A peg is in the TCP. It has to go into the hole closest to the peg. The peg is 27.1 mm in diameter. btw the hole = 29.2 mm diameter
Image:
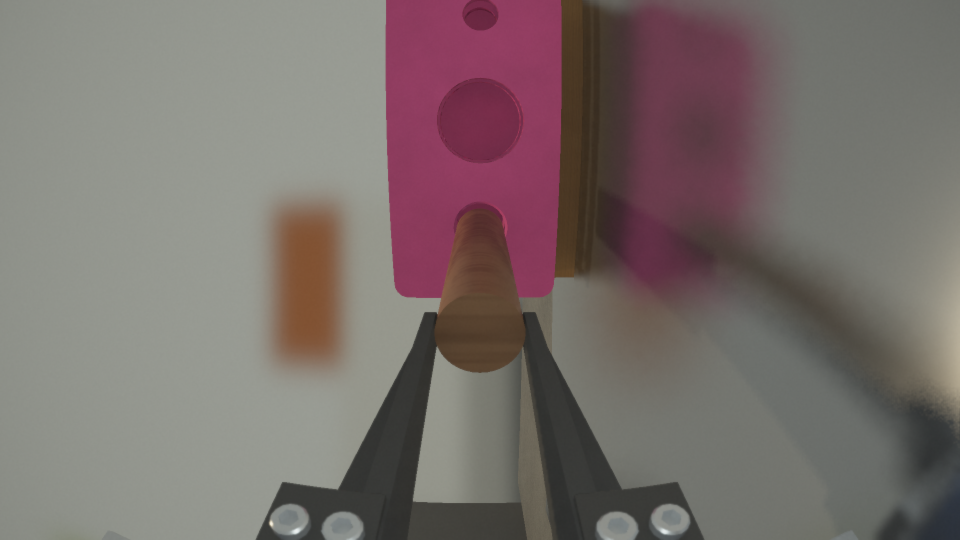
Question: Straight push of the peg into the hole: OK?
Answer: Yes. It's lined up and straight, so slide it straight in.
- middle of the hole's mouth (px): (480, 227)
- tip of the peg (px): (480, 231)
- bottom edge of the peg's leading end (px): (480, 253)
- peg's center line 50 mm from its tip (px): (480, 258)
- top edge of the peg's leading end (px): (480, 208)
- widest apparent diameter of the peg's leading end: 47 px
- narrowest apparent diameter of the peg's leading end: 45 px
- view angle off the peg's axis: 14.2°

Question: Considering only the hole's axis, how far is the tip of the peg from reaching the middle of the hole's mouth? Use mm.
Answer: Hard to tell from nearly end-on: about 2 to 28 mm. A look from the side would help.
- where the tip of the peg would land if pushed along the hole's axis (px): (479, 228)
